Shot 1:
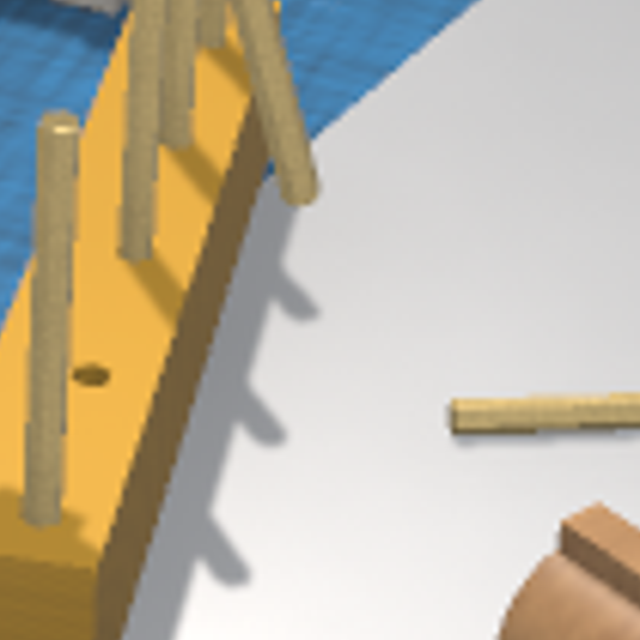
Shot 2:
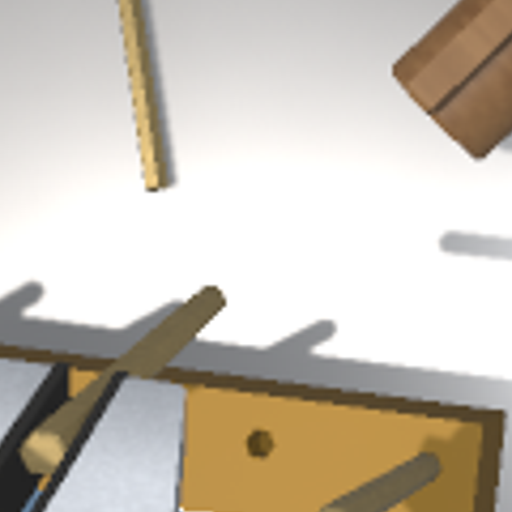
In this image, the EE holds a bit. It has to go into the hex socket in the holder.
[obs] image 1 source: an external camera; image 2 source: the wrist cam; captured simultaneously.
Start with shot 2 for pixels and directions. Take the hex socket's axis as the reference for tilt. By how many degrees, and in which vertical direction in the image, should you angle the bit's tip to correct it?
16° down
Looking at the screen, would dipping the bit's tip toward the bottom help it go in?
Yes
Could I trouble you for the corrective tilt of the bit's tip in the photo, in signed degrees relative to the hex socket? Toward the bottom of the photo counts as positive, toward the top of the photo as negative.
+16°
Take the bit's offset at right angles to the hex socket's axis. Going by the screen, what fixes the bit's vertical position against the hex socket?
Bring it lower
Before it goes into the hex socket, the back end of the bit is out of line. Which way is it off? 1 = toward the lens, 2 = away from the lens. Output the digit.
1
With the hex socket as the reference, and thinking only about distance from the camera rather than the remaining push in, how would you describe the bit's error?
Closer to the camera than the target
